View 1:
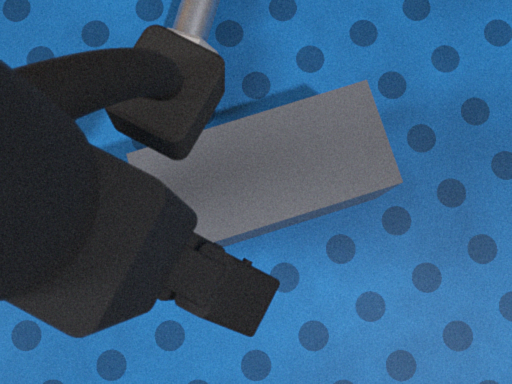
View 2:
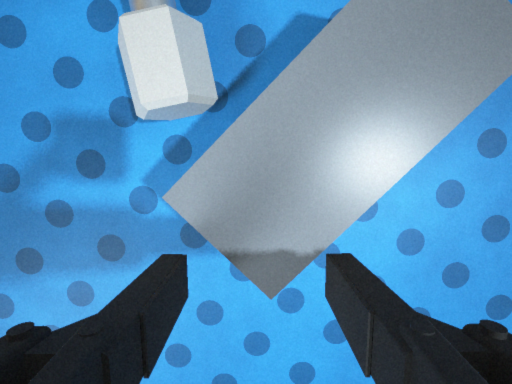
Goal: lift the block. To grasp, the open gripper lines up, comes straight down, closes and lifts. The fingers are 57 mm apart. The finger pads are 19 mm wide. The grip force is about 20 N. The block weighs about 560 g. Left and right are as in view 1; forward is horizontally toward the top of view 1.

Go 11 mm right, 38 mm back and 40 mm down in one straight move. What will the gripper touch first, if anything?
Nothing
